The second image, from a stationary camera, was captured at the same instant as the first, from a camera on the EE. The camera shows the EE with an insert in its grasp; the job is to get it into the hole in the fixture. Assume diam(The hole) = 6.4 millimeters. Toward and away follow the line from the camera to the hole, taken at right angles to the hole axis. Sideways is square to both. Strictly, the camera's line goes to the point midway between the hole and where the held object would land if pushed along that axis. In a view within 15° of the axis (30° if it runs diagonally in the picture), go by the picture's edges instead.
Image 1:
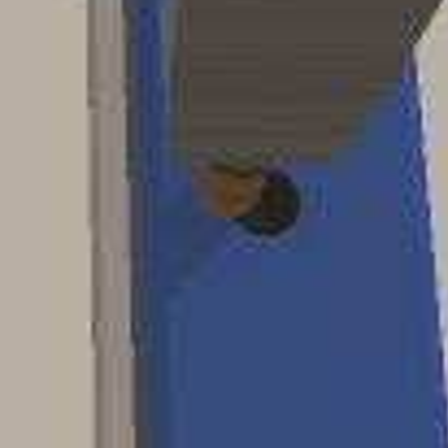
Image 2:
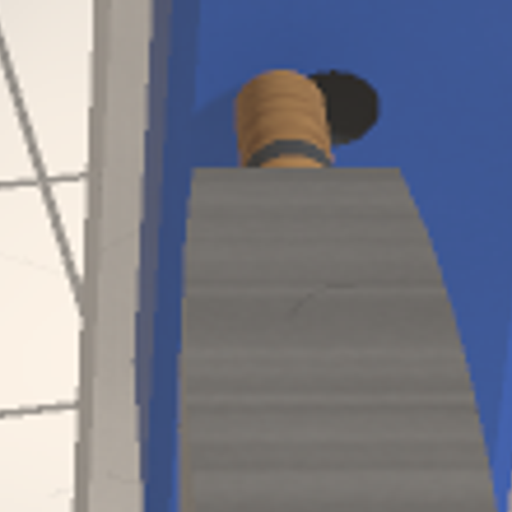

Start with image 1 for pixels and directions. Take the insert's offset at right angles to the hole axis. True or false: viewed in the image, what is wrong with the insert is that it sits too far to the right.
False
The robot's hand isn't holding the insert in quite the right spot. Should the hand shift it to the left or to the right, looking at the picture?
It should shift it to the right.
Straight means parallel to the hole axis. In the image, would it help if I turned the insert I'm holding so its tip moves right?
No
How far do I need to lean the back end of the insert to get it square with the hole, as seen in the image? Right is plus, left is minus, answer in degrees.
3.9°
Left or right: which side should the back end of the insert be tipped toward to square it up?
Right
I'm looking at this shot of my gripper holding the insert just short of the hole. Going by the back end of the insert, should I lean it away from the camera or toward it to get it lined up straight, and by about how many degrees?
Toward the camera, 7.3°
